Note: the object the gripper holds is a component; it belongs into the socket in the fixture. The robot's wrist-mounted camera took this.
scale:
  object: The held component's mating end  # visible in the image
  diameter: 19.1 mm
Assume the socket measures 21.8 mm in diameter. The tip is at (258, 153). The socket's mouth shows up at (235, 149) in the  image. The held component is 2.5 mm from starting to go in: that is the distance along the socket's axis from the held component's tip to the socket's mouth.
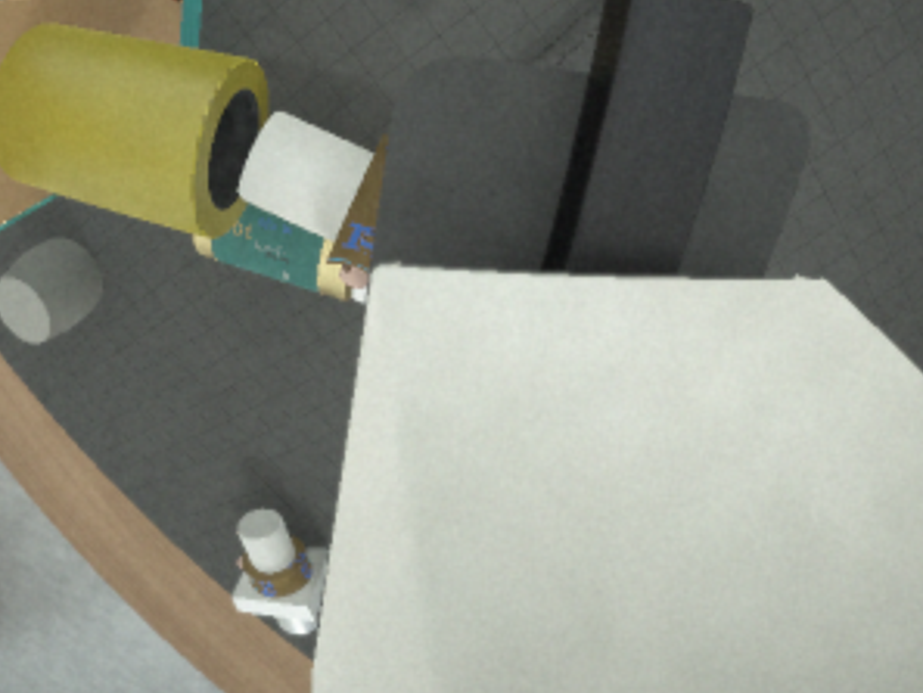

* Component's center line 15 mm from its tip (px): (327, 185)
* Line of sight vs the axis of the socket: 68.9°
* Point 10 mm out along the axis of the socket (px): (284, 160)
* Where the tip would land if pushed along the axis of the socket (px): (247, 151)

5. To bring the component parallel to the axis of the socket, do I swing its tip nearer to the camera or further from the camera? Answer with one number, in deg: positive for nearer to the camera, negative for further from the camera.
-8.9

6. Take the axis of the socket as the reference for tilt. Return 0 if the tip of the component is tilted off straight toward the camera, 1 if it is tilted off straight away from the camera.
0

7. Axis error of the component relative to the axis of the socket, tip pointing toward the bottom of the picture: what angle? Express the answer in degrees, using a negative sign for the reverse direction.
-11.9

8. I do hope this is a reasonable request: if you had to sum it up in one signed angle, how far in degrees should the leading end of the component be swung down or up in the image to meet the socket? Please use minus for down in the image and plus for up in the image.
-11.9°

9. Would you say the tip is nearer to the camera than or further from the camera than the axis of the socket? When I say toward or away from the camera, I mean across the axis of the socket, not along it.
Further

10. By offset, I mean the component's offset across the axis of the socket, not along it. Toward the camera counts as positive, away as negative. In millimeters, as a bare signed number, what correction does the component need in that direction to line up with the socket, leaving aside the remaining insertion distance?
6.8
